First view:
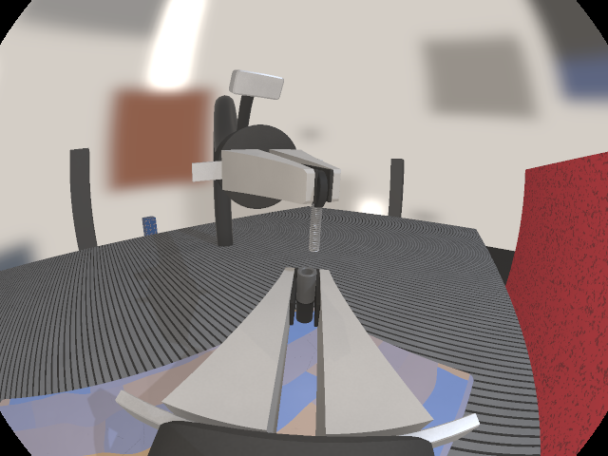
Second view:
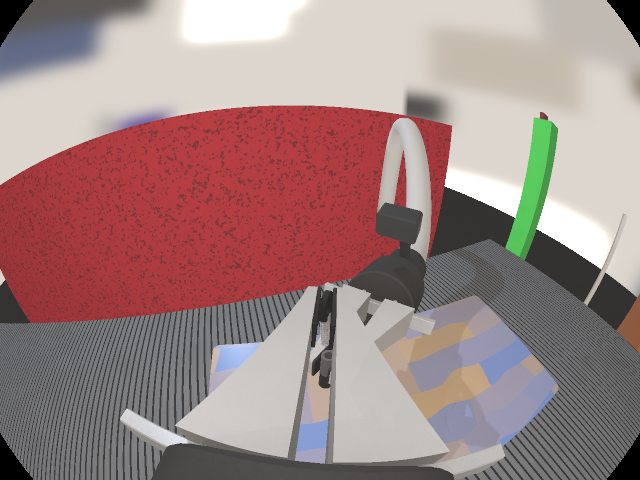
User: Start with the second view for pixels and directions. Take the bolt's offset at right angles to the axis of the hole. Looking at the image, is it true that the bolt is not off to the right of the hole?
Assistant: Yes
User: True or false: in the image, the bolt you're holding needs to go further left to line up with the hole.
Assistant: False
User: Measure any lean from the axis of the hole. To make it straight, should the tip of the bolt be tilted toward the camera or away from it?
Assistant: The tip should be tilted 4° toward the camera.
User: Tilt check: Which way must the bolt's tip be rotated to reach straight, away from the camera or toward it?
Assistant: The tip must be rotated 4° toward the camera.
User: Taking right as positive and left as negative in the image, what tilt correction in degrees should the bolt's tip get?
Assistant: -2°
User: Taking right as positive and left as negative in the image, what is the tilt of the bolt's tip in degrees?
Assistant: 2°
